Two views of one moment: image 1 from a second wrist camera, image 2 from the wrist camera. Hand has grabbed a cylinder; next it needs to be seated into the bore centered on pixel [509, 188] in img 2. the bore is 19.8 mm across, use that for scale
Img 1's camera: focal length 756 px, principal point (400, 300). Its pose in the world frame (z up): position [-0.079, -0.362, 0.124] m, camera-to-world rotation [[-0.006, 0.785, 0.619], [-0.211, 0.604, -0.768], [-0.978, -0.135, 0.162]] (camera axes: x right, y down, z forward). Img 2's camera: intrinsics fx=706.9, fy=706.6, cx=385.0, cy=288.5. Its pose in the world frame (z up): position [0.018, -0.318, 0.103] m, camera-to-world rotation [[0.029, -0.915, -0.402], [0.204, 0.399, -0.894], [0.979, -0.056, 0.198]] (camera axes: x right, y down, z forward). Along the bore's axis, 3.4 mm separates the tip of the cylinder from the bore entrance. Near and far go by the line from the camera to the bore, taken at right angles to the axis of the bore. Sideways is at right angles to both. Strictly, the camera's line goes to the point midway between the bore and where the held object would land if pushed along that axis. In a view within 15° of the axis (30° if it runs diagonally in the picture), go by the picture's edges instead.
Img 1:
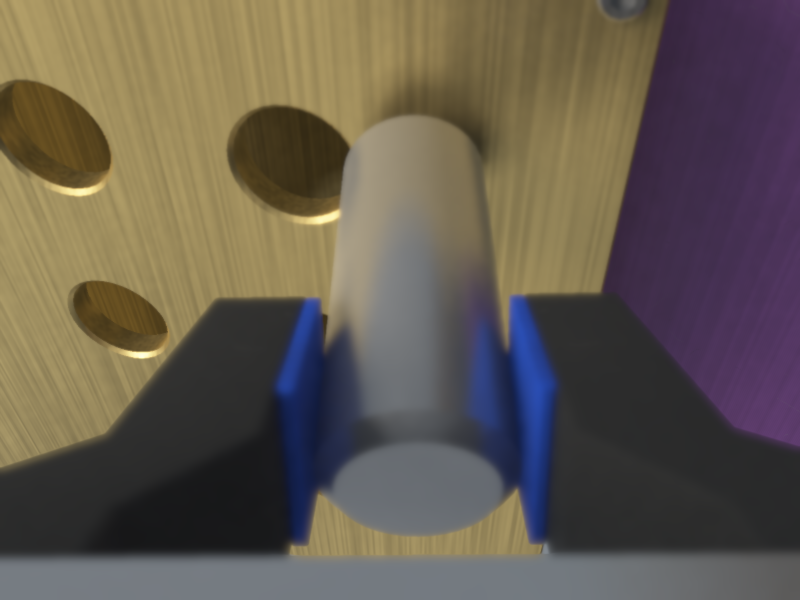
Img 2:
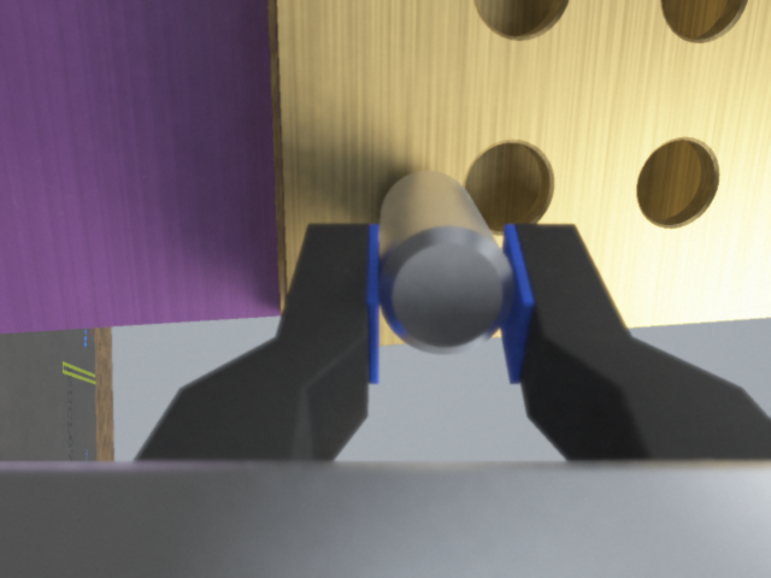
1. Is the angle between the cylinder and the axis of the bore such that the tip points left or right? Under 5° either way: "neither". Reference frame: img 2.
right
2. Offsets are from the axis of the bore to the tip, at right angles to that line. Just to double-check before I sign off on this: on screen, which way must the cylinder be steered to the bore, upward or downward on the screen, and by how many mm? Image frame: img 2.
Upward, 4 mm
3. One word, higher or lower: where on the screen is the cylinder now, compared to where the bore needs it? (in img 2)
lower
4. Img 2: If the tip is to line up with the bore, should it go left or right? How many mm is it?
19 mm right
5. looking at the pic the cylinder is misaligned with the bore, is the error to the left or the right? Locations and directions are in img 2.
to the left
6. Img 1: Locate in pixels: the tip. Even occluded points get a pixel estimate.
(413, 169)
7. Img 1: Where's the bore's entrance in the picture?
(293, 167)
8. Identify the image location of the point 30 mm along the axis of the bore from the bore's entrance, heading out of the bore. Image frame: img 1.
(218, 300)
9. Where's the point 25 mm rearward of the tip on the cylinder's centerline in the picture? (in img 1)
(415, 289)
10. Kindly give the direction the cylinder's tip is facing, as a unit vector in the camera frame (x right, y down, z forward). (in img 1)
[0.01, -0.69, 0.73]
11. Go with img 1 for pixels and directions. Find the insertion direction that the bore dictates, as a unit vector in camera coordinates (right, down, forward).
[0.21, -0.67, 0.71]
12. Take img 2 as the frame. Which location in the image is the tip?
(426, 215)
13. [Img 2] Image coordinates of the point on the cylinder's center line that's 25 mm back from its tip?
(434, 246)
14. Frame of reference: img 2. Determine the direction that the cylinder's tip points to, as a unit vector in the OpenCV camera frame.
[0.00, -0.32, 0.95]
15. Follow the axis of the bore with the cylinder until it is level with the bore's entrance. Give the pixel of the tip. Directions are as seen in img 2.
(422, 211)
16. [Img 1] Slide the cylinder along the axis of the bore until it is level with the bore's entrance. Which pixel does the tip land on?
(418, 156)
